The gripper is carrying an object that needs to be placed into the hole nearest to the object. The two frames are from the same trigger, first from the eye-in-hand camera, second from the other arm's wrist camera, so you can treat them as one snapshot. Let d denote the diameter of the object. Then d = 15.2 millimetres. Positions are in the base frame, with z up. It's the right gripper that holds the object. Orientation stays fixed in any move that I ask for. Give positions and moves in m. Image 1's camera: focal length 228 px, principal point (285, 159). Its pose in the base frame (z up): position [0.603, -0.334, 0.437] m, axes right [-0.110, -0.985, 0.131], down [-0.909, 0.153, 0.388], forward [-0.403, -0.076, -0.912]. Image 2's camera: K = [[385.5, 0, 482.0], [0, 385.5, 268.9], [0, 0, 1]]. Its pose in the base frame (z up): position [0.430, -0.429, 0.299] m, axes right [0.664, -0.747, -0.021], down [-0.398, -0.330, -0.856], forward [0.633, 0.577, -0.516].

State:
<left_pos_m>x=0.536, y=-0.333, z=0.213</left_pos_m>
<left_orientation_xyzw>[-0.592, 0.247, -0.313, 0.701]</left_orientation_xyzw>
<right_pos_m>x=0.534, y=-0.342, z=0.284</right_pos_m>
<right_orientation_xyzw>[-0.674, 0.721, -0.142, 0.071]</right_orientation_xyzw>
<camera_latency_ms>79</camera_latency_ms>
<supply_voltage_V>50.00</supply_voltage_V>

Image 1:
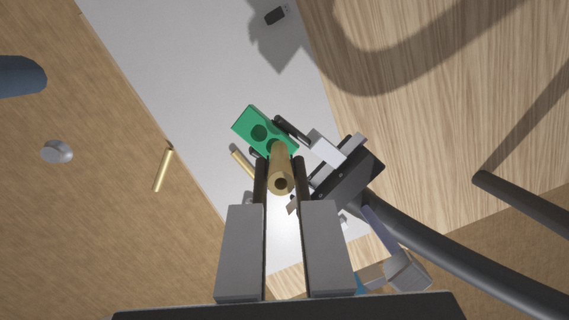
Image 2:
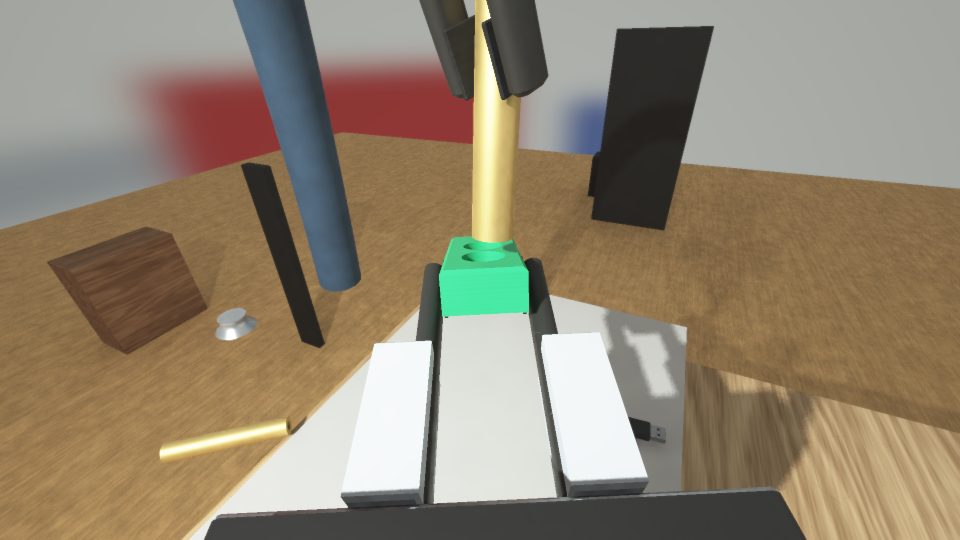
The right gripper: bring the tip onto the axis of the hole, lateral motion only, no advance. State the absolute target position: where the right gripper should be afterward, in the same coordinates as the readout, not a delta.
x=0.535, y=-0.336, z=0.283

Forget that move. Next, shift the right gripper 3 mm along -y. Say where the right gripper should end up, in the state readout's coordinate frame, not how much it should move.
x=0.534, y=-0.345, z=0.284
